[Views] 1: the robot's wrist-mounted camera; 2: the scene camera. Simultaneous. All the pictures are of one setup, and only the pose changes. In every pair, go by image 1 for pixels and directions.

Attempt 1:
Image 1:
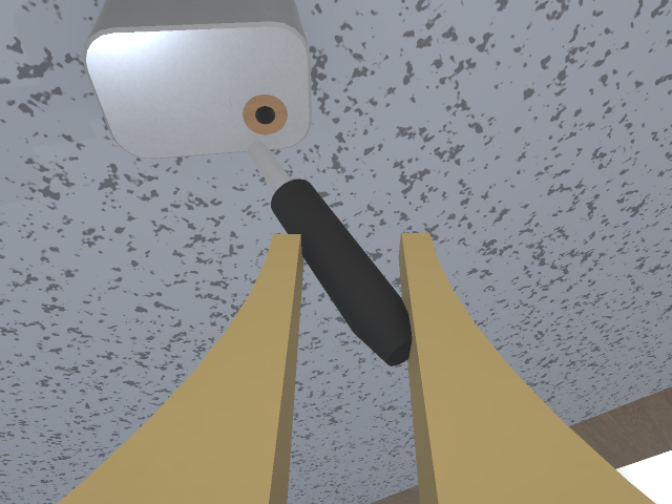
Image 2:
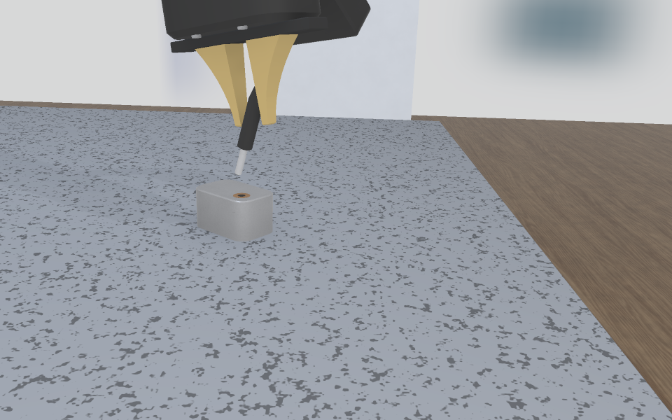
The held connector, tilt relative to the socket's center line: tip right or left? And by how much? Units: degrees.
left, 19°
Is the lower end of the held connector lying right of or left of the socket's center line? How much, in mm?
left, 2.7 mm

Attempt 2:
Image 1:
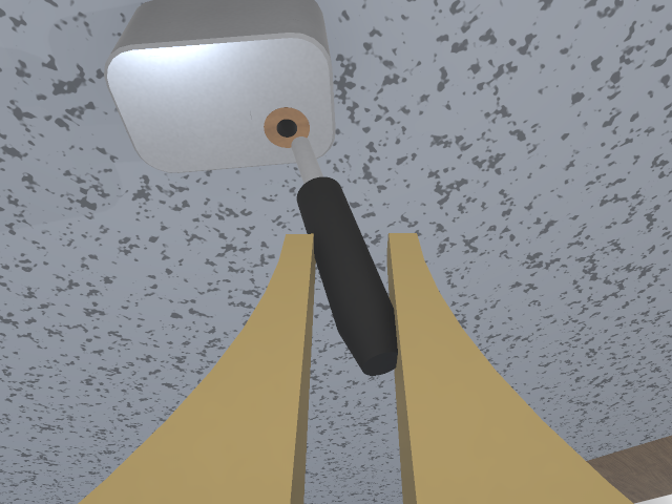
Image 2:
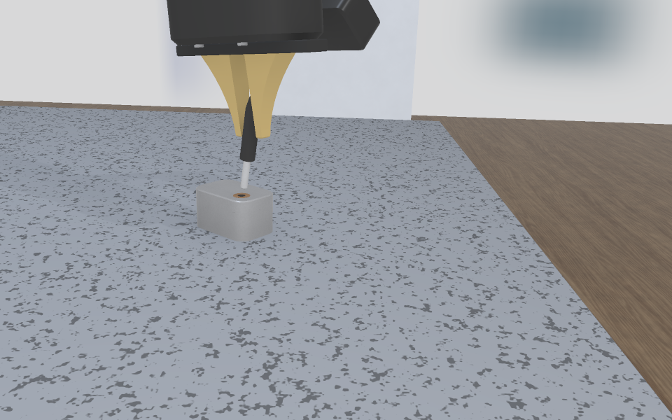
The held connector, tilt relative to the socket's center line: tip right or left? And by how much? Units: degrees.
left, 10°
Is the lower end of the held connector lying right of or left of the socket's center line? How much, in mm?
right, 2.7 mm

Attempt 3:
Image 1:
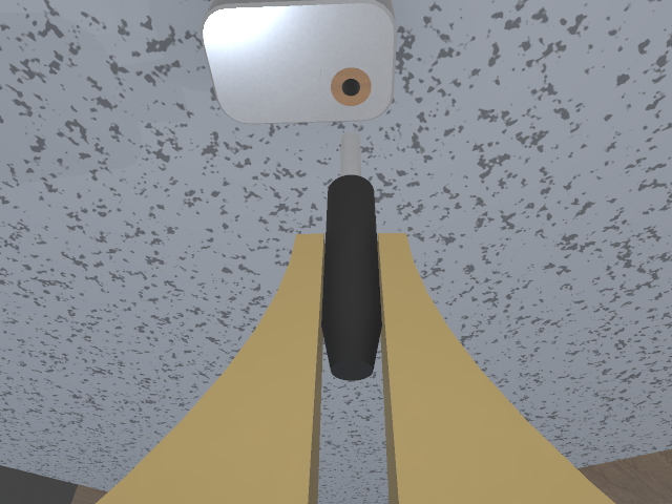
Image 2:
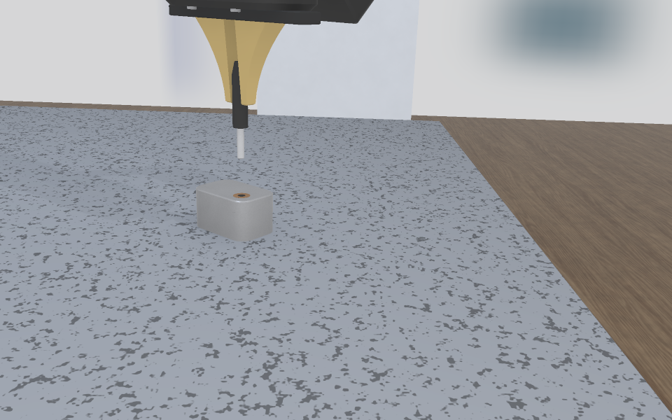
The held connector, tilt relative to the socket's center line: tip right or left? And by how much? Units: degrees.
0°
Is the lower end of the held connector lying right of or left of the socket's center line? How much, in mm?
left, 0.2 mm

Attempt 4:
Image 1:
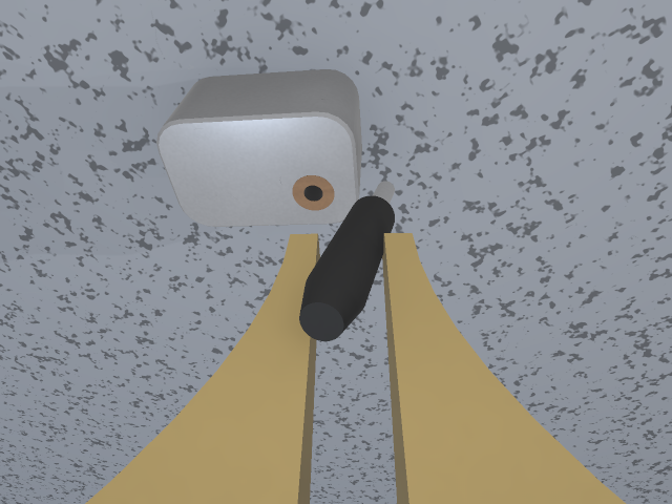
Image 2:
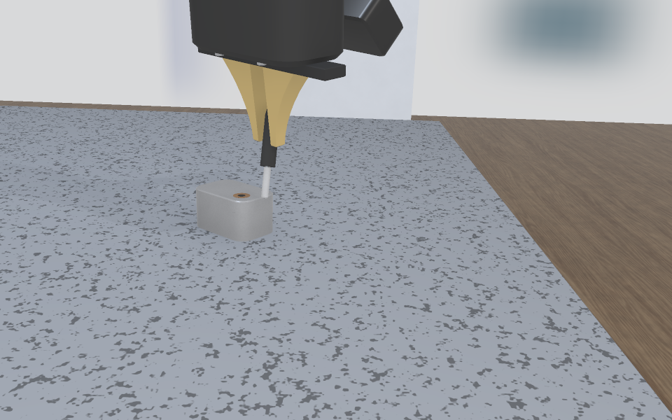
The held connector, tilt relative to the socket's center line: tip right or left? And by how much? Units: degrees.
right, 11°
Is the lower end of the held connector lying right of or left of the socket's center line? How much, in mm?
right, 16.5 mm
